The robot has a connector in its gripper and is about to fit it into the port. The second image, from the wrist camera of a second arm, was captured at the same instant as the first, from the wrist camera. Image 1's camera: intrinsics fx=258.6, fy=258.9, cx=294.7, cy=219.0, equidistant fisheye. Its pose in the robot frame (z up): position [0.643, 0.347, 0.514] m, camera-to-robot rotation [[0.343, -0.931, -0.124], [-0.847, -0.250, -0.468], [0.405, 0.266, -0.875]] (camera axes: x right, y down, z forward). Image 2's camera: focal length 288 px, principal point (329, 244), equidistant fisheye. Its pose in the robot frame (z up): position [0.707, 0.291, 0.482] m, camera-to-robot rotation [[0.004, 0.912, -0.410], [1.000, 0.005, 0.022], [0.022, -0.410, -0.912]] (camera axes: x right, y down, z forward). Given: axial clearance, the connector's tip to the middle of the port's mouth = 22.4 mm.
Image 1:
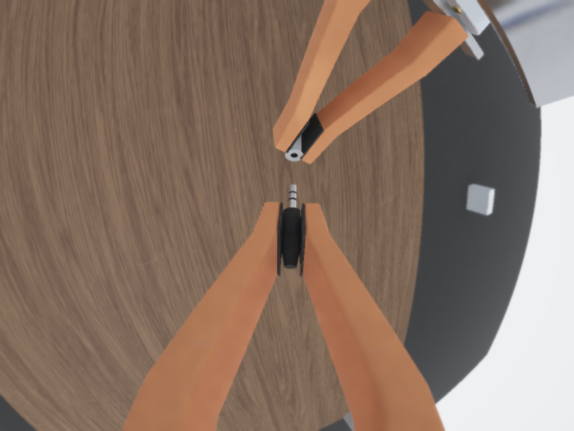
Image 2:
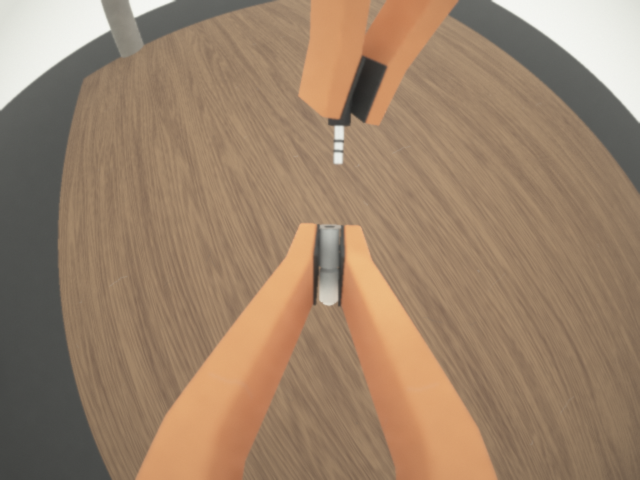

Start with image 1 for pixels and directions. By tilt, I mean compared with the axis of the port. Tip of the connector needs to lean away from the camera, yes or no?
No
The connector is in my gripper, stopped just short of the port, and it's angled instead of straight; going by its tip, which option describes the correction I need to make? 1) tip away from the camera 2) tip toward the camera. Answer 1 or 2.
2
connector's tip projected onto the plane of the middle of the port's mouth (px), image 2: (337, 228)
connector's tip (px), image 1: (293, 185)
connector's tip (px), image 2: (338, 164)
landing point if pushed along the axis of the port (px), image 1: (294, 149)
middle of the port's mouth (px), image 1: (294, 155)
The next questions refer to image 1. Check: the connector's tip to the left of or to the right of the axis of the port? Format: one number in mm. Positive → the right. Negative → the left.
0
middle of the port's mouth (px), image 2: (329, 226)
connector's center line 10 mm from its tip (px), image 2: (338, 136)
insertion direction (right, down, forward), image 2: [-0.01, 0.97, 0.24]
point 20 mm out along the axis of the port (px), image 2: (330, 171)
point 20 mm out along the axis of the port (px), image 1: (293, 186)
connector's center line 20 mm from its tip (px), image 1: (291, 224)
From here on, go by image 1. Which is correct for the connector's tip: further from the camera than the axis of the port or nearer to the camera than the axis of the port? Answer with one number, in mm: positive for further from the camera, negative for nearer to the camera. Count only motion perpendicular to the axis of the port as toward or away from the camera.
-5
